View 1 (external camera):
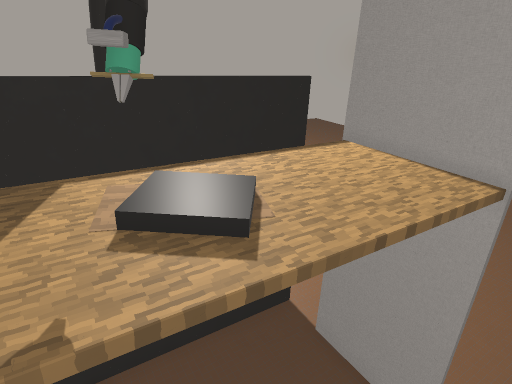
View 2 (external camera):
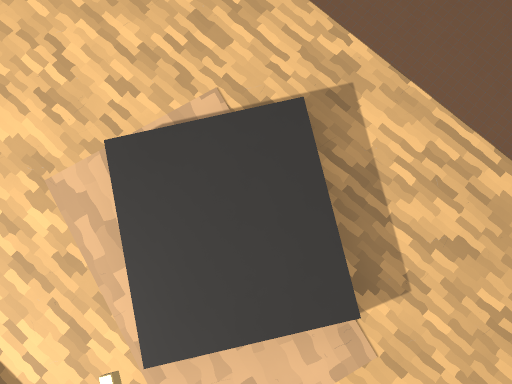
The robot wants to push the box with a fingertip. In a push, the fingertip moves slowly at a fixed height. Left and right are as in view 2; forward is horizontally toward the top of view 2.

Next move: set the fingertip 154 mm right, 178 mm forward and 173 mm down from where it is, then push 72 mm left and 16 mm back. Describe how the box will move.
It slides along with almost no turn.
